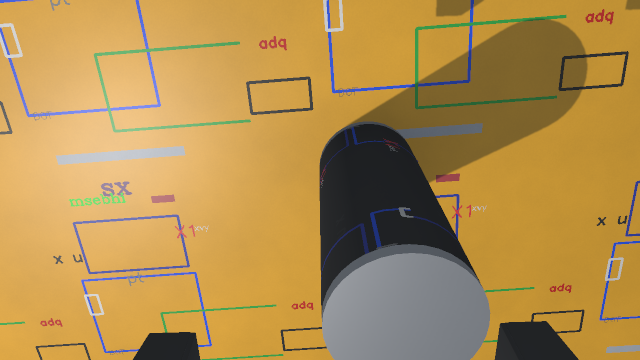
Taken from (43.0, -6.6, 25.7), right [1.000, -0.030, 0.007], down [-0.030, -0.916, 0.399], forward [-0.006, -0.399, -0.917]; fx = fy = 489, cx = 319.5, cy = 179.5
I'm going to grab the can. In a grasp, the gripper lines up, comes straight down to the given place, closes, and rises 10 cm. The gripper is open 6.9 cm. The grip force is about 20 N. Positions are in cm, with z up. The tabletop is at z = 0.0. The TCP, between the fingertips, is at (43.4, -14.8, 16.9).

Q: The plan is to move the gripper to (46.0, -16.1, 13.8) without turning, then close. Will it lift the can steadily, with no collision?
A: No.

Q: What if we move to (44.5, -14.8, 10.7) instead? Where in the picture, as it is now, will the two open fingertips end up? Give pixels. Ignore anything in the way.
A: (269, 225) and (467, 219)

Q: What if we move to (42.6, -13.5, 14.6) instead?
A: (182, 257) and (443, 249)
